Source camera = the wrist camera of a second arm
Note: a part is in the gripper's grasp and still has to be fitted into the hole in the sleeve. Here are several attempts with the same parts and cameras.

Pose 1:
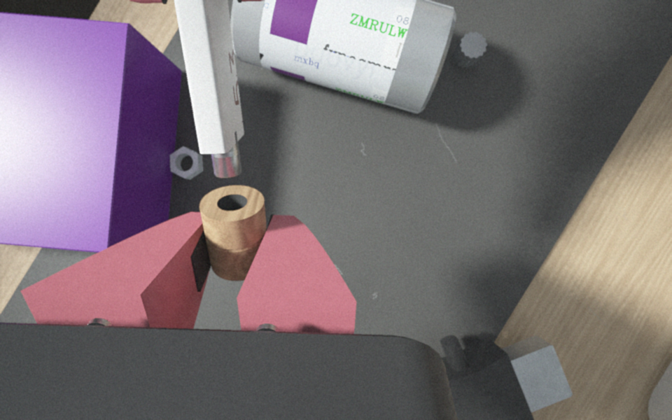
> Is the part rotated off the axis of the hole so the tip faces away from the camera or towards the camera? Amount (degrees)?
towards, 12 degrees
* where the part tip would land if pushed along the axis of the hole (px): [231, 195]
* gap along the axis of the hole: 8 mm

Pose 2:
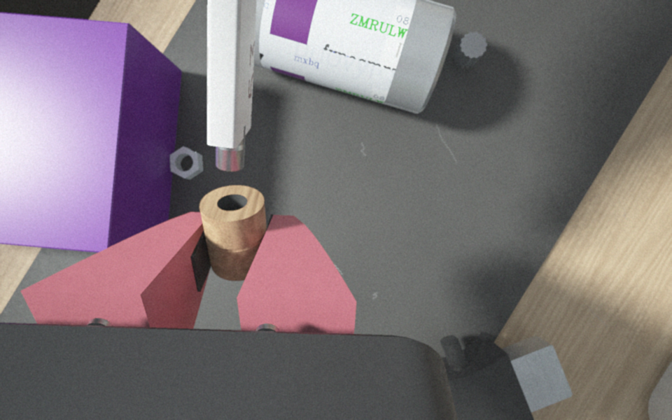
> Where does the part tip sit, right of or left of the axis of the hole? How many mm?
right, 1 mm
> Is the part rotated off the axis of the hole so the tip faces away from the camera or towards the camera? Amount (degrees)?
towards, 8 degrees
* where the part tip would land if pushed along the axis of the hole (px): [234, 199]
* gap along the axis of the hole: 11 mm

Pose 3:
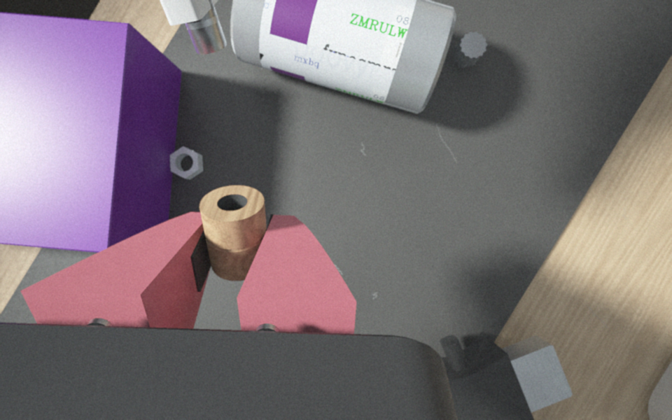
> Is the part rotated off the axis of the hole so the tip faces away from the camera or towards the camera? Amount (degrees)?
0 degrees
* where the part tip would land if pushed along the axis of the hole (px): [231, 190]
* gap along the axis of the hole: 41 mm

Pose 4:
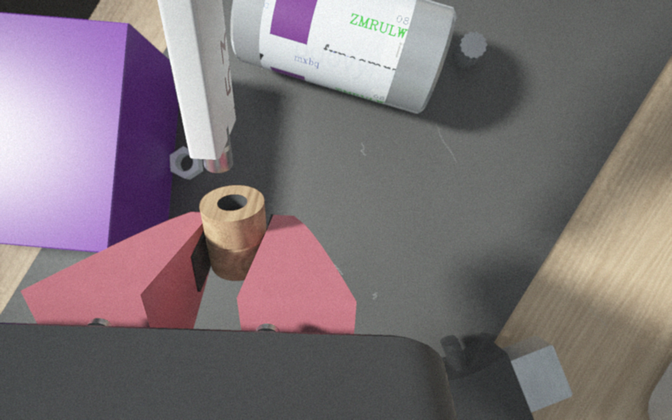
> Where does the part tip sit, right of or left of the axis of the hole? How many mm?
left, 2 mm
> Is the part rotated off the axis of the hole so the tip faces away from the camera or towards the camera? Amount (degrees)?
away, 5 degrees
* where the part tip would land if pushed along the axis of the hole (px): [224, 202]
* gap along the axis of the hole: 12 mm

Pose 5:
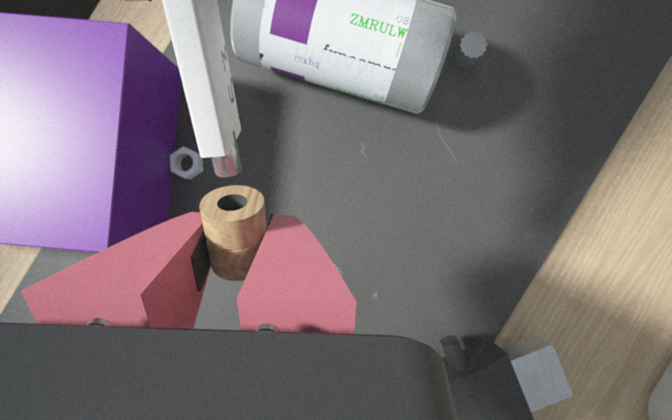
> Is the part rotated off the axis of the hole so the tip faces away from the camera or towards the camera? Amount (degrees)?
towards, 7 degrees
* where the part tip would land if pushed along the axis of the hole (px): [231, 194]
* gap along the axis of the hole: 8 mm

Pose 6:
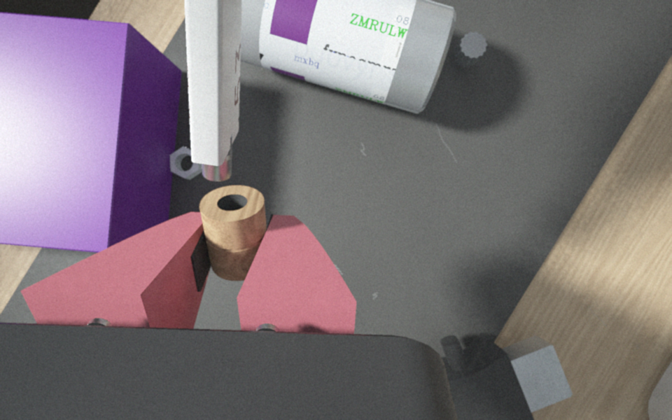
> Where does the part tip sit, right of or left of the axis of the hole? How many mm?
left, 3 mm
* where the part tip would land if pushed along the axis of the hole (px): [222, 207]
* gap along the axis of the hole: 11 mm
